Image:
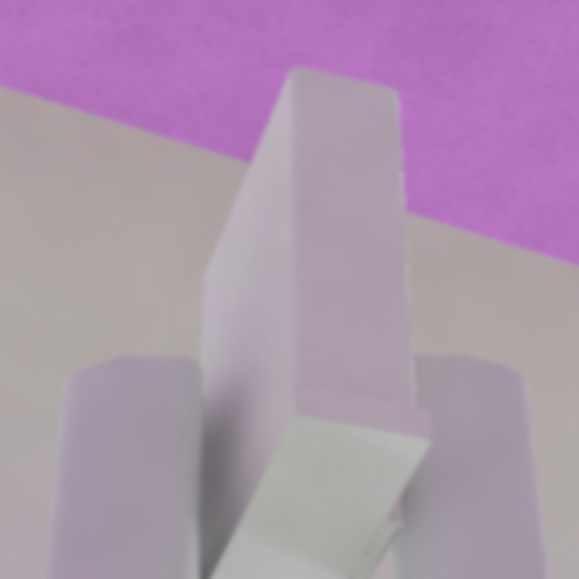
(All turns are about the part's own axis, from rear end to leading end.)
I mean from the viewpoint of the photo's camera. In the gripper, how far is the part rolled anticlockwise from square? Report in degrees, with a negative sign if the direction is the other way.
-18
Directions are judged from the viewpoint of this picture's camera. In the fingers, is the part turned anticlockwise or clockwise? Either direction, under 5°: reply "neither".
Clockwise
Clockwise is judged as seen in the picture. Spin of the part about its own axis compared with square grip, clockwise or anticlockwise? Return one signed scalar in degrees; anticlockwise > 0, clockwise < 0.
-18
